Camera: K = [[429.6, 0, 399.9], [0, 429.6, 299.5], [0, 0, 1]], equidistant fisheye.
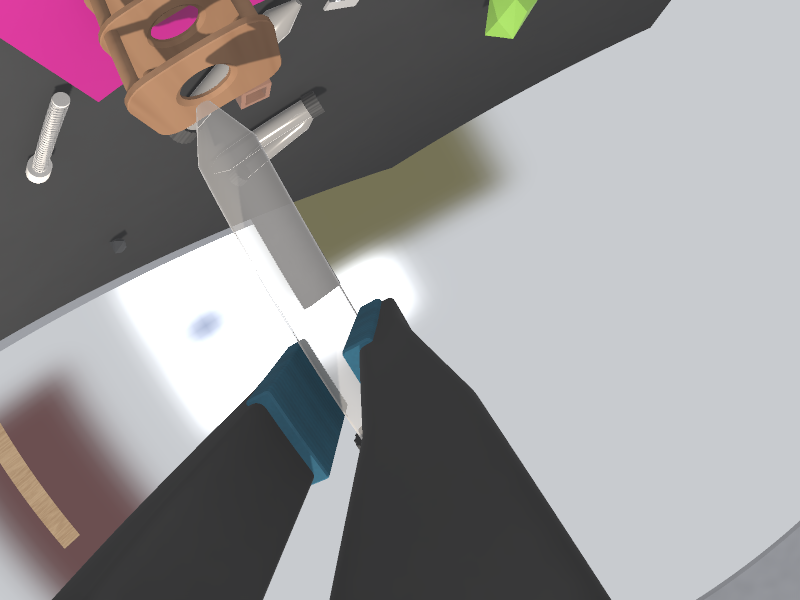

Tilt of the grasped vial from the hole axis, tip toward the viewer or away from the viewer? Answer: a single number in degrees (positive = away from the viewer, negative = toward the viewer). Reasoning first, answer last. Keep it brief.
If it were straight, the grasped vial would be seen about 65° from end-on
It's seen about 65° from end-on
Its back end leans 65 - 65 = 0°
Answer: 0

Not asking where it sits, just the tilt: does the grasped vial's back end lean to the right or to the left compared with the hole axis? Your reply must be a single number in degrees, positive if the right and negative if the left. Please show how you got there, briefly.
Tip at [203, 105]
50 mm back along its center line: [284, 254]
If it were straight, that would be at [286, 254]
The difference has a component of 1.8 px to the left
At about 3.67 px/mm, that's 1.8 / 3.67 = 0.5 mm
Its back end leans asin(0.5 / 50) = 1° that way, so its tip points to the right
Answer: -1

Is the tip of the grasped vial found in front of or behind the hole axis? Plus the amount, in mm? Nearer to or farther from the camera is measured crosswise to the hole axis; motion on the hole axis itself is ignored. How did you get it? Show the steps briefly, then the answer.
Tip at [203, 105], hole at [207, 85]
Gap along the axis ≈ 15.3 mm
Pushed straight in, it lands at [183, 66]
Its miss has a component of 27.9 px toward the viewer
Scale that way ≈ 1.44 px/mm
Offset = 27.9 / 1.44 = 19.4 mm
Answer: 19.4 mm in front
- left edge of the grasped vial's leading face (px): [196, 109]
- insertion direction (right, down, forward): [-0.49, -0.85, -0.18]
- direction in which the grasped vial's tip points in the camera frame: [-0.48, -0.85, -0.18]
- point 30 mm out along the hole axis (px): [245, 156]
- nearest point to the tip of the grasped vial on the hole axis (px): [225, 120]
